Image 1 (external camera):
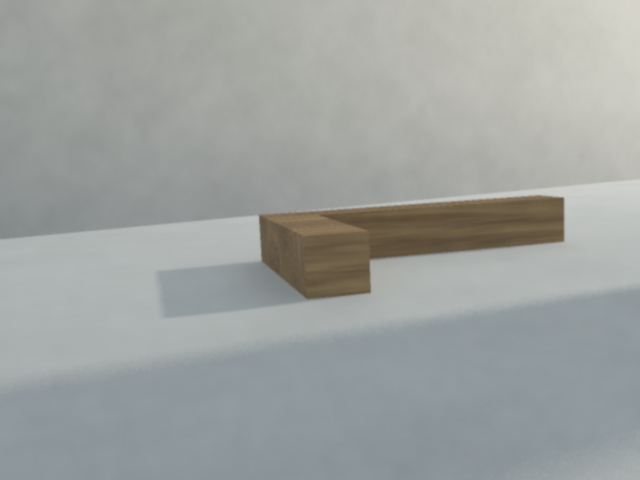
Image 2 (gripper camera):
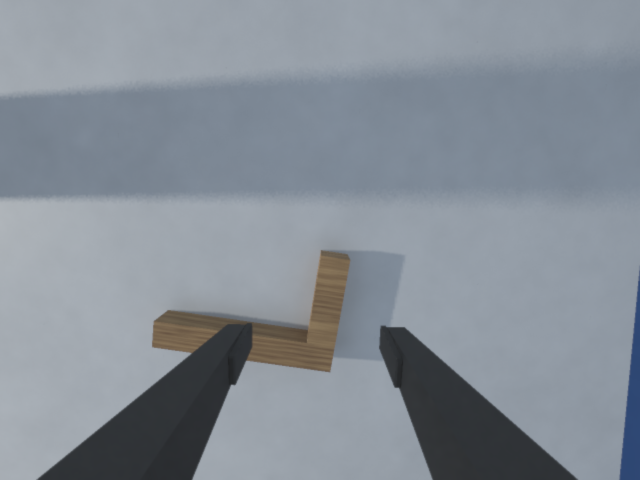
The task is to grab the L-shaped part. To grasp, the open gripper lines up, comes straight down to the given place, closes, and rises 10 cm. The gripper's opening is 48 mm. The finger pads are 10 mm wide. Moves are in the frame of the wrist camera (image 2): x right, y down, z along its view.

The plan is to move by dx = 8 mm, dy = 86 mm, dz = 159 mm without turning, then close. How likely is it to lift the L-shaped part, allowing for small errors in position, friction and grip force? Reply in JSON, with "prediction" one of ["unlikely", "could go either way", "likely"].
{"prediction": "unlikely"}

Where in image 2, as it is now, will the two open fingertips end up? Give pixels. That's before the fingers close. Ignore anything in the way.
[301, 368] and [352, 368]

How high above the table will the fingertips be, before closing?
6 mm

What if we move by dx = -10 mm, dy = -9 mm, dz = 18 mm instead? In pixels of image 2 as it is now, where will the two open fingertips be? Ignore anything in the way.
[240, 301] and [349, 303]

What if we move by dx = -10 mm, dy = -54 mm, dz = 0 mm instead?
[226, 191] and [353, 193]

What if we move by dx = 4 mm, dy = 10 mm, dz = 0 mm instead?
[262, 360] and [389, 362]

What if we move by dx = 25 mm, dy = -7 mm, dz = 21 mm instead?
[318, 303] and [423, 305]
